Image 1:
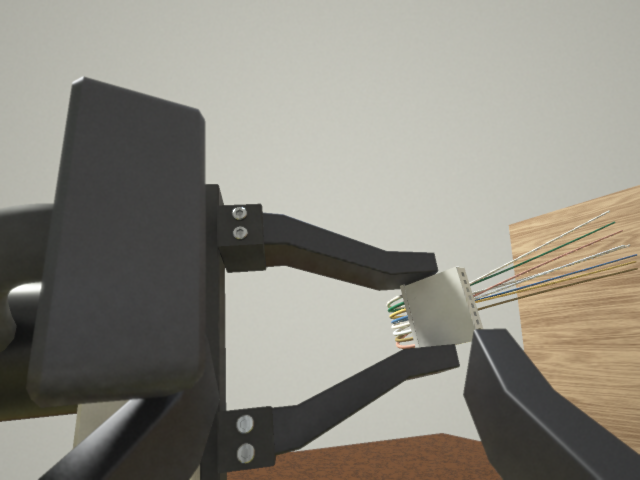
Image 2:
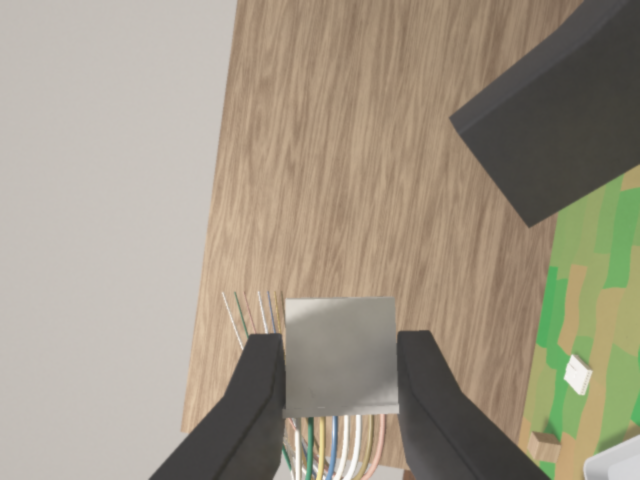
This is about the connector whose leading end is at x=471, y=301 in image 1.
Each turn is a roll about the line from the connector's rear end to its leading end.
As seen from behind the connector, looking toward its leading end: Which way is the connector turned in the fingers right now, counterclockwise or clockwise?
Clockwise
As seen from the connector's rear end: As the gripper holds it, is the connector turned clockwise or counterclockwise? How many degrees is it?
Clockwise, 7°
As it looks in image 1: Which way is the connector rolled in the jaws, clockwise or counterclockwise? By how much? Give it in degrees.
Counterclockwise, 7°
